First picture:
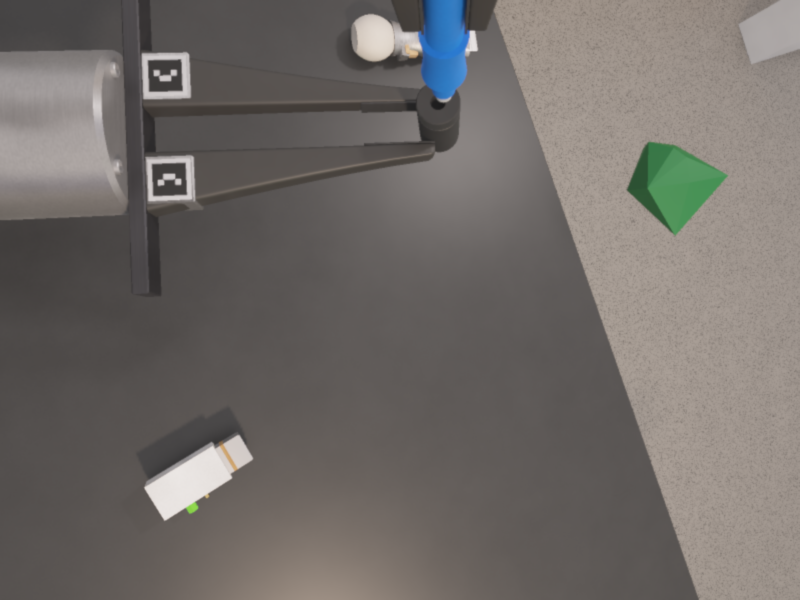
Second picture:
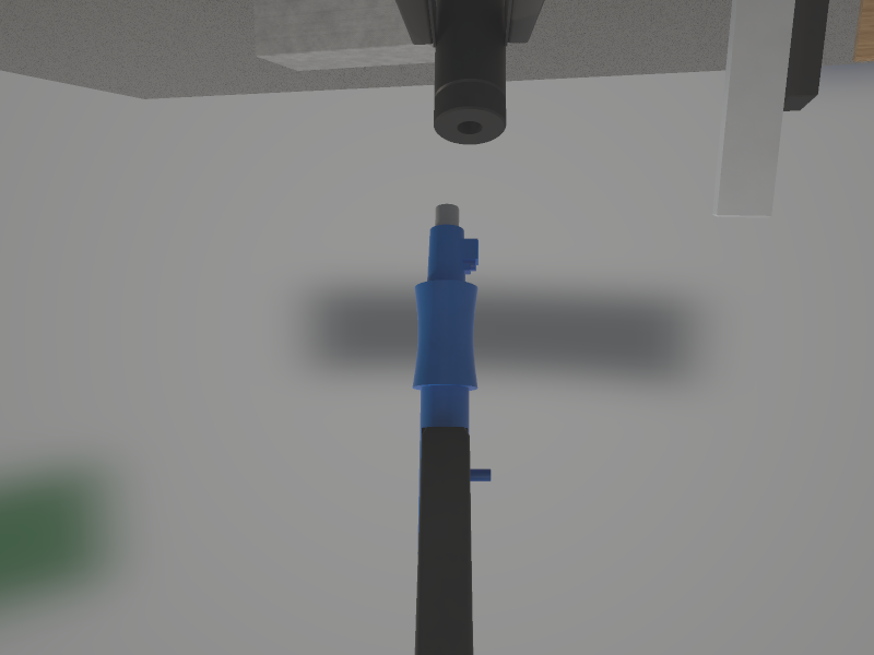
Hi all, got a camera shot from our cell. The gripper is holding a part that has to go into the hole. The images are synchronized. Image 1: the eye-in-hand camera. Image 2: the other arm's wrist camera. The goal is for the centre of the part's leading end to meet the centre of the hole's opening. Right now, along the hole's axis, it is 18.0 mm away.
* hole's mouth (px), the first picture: (438, 102)
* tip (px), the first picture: (443, 94)
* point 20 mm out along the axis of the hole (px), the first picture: (437, 77)
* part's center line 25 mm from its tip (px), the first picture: (443, 58)
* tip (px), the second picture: (447, 208)
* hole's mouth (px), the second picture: (469, 127)
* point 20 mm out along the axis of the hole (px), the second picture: (469, 214)
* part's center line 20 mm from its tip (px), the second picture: (446, 298)
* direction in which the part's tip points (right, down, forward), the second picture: [0.01, -0.98, 0.21]
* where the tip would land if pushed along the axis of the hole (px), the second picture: (448, 131)
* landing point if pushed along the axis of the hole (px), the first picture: (443, 115)
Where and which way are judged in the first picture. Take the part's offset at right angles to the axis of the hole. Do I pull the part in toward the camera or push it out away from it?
Push it out away from the camera, 4.7 mm.
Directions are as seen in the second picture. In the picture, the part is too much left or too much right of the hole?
Too much left
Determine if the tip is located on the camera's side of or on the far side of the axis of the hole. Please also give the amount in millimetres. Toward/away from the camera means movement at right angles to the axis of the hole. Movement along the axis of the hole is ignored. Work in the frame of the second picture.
1.8 mm to the far side
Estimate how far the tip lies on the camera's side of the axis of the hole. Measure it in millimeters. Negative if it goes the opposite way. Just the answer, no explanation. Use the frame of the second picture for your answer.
-1.8
